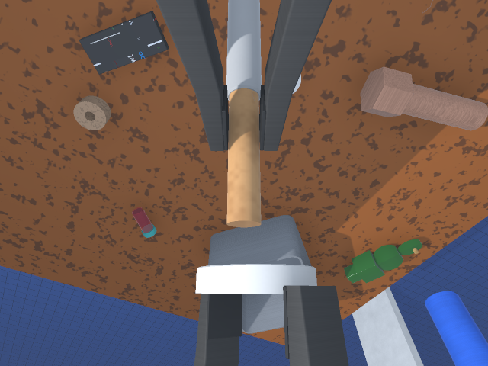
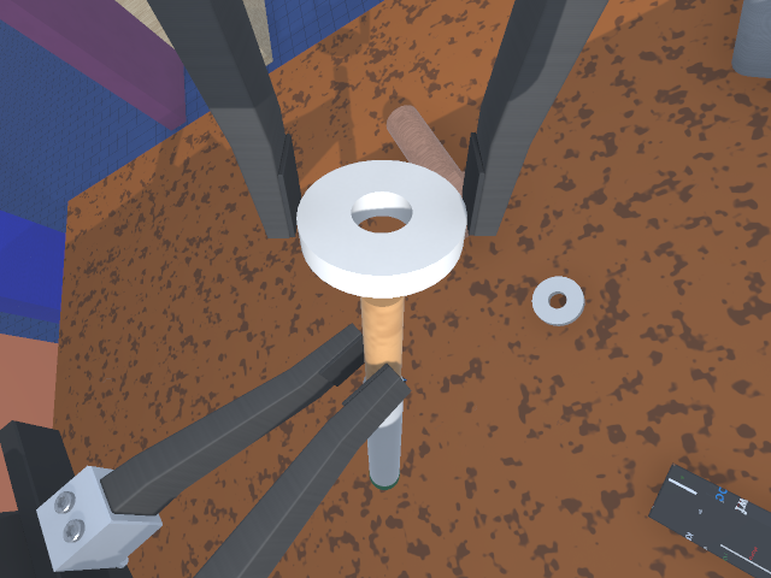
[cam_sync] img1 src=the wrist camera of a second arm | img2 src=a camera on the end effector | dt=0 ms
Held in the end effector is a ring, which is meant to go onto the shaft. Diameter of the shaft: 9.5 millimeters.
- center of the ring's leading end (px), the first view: (255, 268)
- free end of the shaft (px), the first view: (244, 224)
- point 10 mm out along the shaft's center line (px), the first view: (244, 261)
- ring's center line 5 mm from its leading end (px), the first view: (256, 287)
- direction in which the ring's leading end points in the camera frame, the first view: [0.00, -0.95, 0.32]
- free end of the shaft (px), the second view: (382, 289)
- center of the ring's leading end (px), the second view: (382, 235)
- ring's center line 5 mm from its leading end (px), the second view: (381, 216)
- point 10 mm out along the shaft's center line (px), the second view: (381, 256)
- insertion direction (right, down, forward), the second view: [0.00, 0.63, 0.77]
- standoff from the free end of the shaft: 11.7 mm
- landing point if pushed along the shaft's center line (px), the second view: (382, 274)
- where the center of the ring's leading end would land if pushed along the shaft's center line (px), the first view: (255, 226)
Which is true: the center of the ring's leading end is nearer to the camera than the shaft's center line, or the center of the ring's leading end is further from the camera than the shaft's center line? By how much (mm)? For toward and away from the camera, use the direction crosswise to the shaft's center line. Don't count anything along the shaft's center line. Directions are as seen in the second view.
further, 4.1 mm
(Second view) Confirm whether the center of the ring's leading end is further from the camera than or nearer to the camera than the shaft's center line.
further
